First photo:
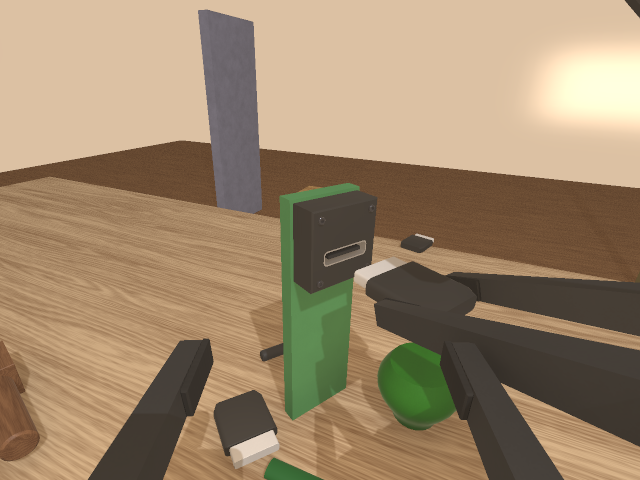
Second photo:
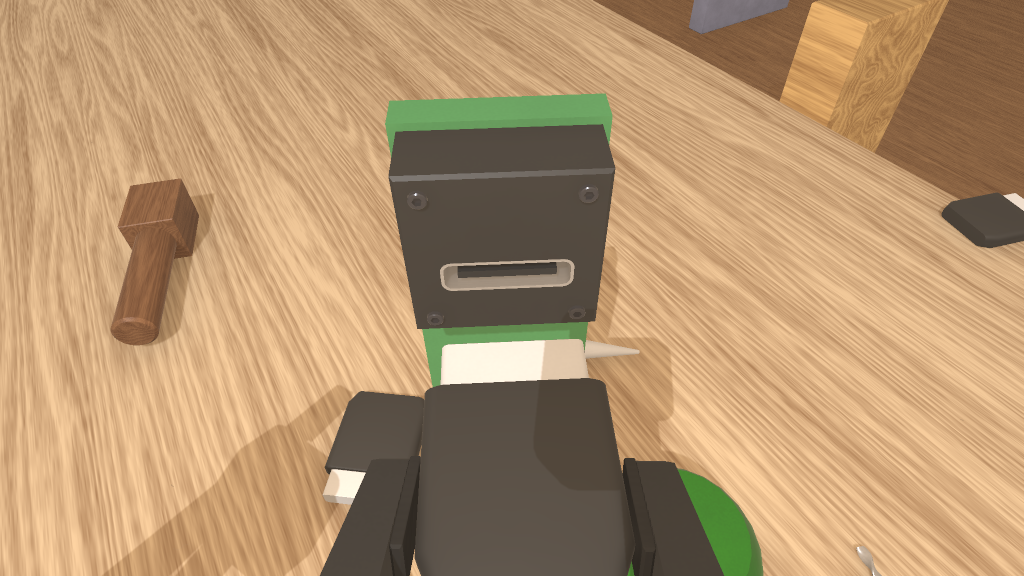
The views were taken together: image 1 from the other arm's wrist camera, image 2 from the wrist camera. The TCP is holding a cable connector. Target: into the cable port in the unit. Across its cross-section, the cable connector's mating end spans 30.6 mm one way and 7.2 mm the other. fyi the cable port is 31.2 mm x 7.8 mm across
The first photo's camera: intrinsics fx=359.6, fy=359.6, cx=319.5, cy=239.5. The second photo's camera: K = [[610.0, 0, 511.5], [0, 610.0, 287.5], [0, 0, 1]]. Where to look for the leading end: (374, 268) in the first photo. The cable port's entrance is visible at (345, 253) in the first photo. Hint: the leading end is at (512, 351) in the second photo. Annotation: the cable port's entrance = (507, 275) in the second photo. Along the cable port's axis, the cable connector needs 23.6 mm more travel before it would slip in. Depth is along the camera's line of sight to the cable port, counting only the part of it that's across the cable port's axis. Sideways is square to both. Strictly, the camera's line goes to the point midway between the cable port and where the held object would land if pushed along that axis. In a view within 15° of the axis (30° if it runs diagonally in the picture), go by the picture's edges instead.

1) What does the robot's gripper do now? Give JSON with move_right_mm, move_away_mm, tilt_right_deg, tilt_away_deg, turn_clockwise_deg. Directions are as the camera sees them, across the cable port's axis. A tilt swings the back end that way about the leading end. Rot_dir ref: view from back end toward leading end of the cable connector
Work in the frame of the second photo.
{"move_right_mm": -0.2, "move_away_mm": -0.1, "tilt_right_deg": 0, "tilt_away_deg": 0, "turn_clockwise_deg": 0}

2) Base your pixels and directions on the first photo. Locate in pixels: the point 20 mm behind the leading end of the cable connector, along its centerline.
(403, 284)

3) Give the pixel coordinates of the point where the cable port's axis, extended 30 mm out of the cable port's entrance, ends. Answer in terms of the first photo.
(383, 273)

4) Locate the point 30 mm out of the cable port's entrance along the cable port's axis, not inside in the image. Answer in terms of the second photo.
(513, 374)

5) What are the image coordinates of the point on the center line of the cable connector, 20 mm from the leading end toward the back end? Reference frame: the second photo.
(517, 431)

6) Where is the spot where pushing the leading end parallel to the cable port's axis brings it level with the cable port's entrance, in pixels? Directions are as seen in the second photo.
(508, 275)

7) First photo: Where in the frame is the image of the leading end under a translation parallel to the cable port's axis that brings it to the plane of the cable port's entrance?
(346, 253)
